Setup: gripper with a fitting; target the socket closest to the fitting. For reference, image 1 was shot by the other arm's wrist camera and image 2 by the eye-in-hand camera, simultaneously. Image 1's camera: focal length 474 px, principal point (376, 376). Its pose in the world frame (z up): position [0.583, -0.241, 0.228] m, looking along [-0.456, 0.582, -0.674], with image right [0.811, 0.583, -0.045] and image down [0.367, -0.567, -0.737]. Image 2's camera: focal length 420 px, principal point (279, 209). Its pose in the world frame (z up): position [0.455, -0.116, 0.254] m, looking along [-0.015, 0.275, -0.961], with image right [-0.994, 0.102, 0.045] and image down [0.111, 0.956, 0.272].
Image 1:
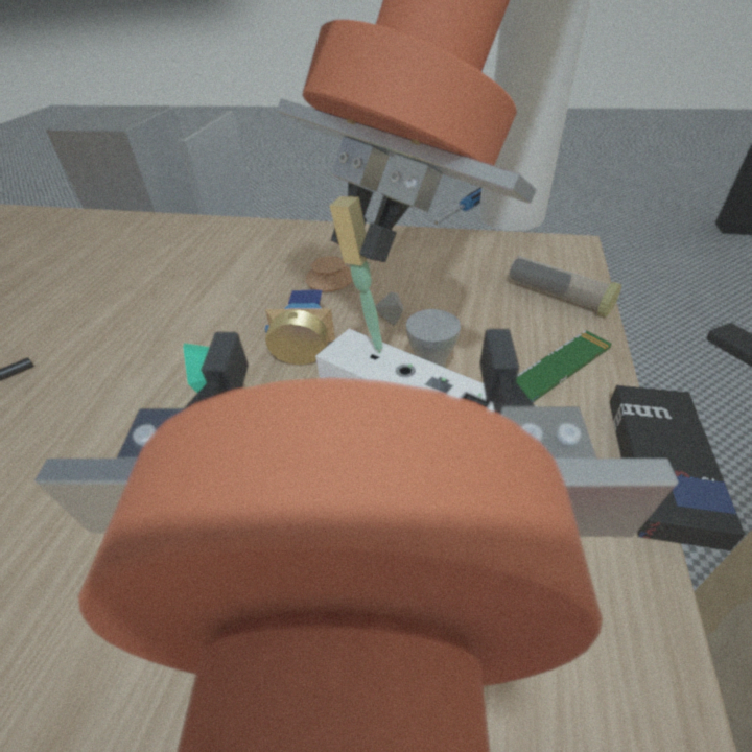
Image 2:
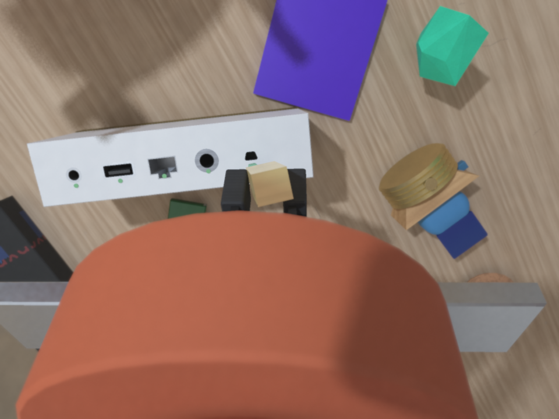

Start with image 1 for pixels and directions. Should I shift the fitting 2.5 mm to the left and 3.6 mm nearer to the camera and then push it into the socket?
No. Swing the fitting's rear end 8° to the right, pivoting on its tip. Roll it 6° clockwise, as seen from its rear end. Then make that move, and push it straight in.
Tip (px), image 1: (378, 348)
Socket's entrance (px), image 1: (374, 357)
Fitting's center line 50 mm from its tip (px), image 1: (359, 267)
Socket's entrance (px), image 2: (250, 155)
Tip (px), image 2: (252, 166)
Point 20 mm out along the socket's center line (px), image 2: (249, 163)
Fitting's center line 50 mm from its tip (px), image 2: (261, 176)
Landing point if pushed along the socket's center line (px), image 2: (252, 165)
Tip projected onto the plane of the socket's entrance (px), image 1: (378, 352)
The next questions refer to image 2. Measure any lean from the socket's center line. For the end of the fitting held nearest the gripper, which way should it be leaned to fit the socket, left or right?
left
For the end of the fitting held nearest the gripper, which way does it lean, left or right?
right
